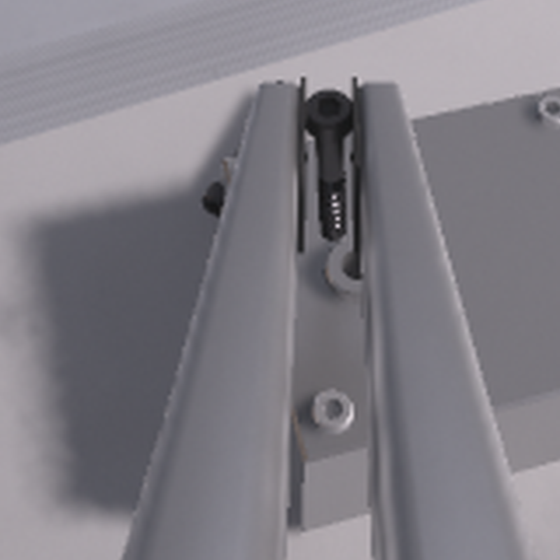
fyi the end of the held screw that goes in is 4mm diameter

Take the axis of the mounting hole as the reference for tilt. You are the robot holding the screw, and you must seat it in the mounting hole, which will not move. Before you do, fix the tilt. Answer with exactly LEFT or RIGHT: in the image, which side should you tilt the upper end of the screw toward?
RIGHT
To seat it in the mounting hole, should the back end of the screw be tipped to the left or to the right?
right
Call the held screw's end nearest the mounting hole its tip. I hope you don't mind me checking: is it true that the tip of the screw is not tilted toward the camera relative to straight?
Yes
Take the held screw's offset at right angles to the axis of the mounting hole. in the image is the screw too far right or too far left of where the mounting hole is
too far left
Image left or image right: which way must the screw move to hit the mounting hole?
Image right
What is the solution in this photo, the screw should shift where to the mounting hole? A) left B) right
B
